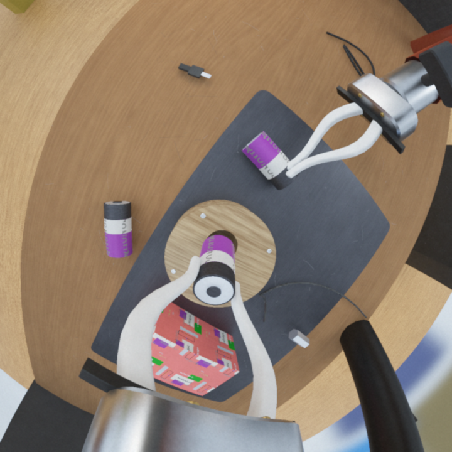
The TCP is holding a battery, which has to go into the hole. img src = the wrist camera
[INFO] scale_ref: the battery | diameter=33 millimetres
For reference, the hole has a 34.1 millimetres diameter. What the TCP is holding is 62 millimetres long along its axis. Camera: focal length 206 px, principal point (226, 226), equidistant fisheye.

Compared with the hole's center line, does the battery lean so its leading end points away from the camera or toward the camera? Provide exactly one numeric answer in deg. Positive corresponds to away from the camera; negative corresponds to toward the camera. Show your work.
Leading end at (218, 249)
50 mm back along its center line: (214, 282)
If it were straight, that would be at (222, 271)
The difference has a component of 9.3 px away from the camera
At about 1.1 px/mm, that's 9.3 / 1.1 = 8.5 mm
Its tail end leans asin(8.5 / 50) = 10° that way, so its leading end points toward the camera
Answer: -10
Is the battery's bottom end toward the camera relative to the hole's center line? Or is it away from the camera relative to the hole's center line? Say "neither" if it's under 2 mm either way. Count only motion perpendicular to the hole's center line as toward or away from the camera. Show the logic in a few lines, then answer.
Leading end at (218, 249), hole at (221, 245)
Gap along the axis ≈ 5.3 mm
Pushed straight in, it lands at (217, 247)
Its miss has a component of 0.7 px away from the camera
Scale that way ≈ 0.91 px/mm
Offset = 0.7 / 0.91 = 0.8 mm
Answer: neither
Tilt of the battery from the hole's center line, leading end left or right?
right
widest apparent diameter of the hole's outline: 33 px
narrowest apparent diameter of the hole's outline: 31 px
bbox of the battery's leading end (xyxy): [201, 234, 234, 262]
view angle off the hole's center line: 20°
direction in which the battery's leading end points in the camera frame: [0.02, -0.43, 0.90]
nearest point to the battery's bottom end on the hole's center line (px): (221, 247)
